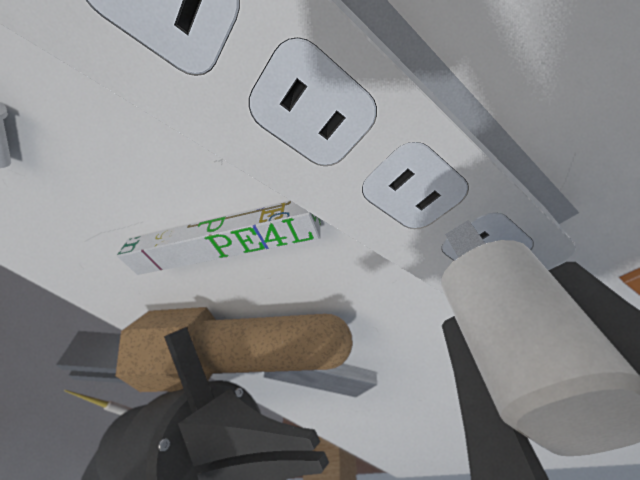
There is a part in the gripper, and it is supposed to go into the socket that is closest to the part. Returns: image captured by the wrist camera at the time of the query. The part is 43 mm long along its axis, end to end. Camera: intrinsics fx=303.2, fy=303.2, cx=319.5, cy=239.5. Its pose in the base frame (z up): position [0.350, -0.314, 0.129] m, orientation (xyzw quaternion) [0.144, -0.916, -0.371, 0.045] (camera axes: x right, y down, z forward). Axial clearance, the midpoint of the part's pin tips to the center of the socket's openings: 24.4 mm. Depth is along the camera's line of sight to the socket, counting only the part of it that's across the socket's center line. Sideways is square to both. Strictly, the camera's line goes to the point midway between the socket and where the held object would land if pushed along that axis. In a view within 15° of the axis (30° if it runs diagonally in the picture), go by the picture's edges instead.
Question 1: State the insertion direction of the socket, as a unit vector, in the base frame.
[0.00, 0.00, -1.00]
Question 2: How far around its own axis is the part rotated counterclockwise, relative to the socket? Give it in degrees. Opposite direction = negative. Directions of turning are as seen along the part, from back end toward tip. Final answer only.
-9
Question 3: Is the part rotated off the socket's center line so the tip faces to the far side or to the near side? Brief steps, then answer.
If it were straight, the part would be seen about 49° from end-on
It's seen about 47° from end-on
Its back end leans 49 - 47 = 2° to the near side, so its tip points to the far side
So: Far side
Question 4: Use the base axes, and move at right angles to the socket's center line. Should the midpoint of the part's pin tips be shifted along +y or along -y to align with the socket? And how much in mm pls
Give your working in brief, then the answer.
Move right ≈ -8.0 mm, along [-0.67, -0.74, 0.00]
Move to the far side ≈ -3.4 mm, along [-0.74, 0.67, 0.00]
y: -8.0 × -0.74 + -3.4 × 0.67 = 3.6 mm
So: +y, 3.6 mm
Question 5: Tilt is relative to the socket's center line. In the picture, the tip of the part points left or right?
left
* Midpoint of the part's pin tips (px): [468, 242]
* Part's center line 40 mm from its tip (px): [575, 406]
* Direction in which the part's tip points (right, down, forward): [-0.03, -0.63, 0.77]
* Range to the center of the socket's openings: 10.2 cm
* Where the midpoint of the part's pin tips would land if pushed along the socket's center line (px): [443, 188]
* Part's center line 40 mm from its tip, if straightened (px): [549, 414]
